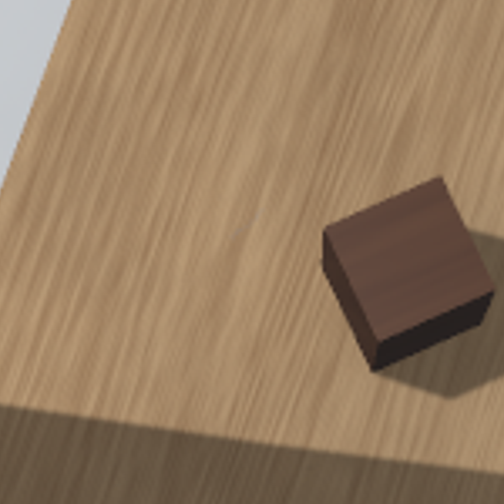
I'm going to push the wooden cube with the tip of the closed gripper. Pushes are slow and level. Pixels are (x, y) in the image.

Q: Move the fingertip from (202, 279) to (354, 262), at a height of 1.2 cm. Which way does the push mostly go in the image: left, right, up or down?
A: right

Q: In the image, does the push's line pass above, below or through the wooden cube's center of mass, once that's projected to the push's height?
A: Above it

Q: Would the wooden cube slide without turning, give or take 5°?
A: No.
